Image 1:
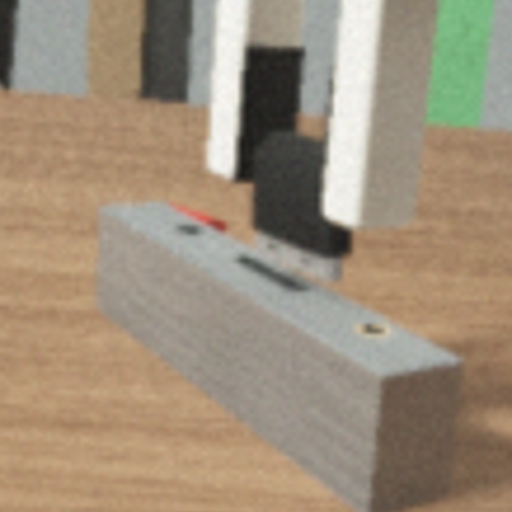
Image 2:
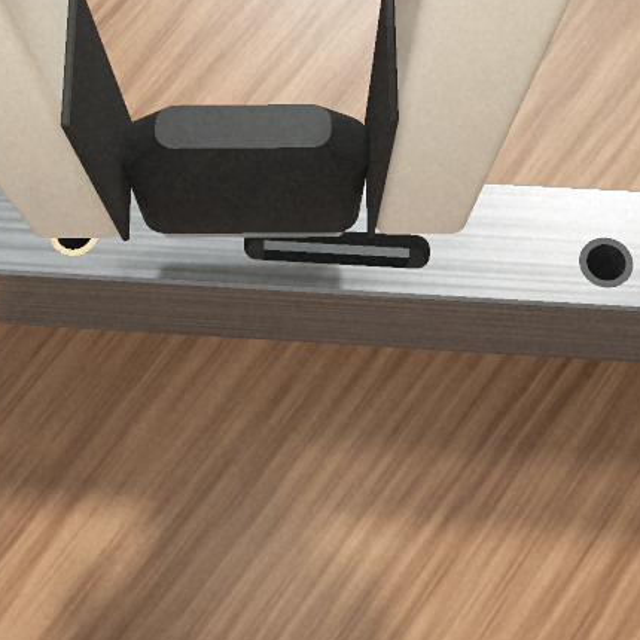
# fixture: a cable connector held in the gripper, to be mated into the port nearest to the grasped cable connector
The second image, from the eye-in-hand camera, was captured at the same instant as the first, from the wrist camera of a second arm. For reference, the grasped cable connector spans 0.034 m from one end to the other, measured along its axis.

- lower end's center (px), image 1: (297, 264)
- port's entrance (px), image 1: (269, 273)
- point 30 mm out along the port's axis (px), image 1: (277, 168)
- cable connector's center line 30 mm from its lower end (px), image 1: (304, 154)
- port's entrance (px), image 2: (336, 247)
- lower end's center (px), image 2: (252, 222)
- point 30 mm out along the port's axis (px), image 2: (345, 175)
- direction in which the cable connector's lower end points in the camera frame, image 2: [0.02, 0.25, 0.97]
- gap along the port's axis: 7 mm
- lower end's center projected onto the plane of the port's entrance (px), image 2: (253, 237)
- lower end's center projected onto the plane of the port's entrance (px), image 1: (295, 290)
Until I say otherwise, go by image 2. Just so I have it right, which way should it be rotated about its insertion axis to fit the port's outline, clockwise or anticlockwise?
Clockwise
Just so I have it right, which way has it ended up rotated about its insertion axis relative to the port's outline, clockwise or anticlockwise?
Anticlockwise
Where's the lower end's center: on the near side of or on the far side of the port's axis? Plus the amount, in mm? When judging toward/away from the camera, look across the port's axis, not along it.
far side, 2 mm
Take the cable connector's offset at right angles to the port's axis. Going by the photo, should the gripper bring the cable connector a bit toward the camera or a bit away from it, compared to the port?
A bit toward the camera, 2 mm.
